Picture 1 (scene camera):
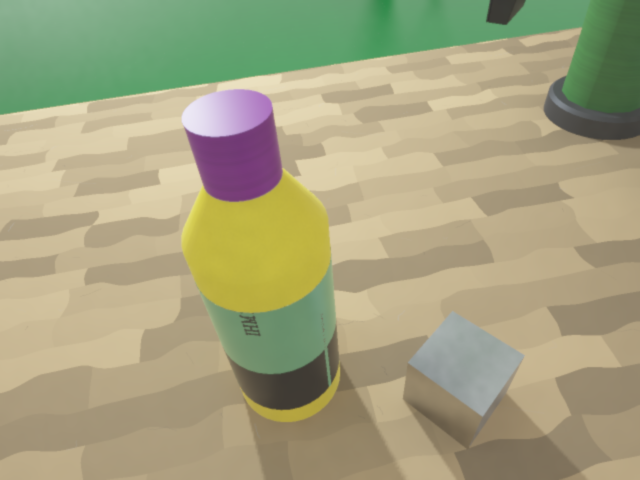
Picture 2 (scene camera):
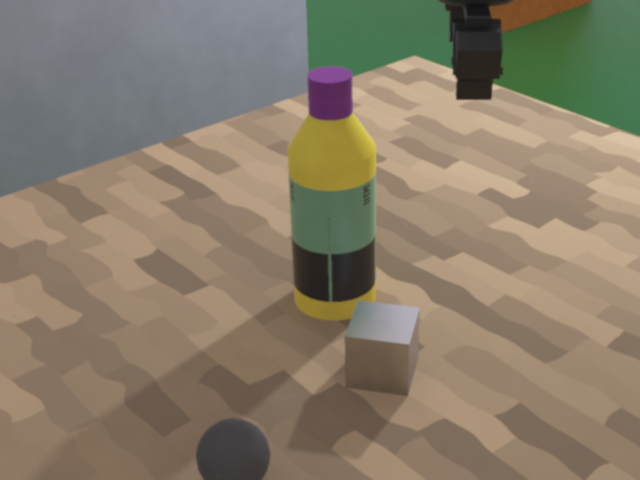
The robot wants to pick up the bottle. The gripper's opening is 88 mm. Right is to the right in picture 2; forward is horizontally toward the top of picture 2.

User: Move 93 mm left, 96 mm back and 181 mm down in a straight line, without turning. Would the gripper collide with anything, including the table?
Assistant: Yes.
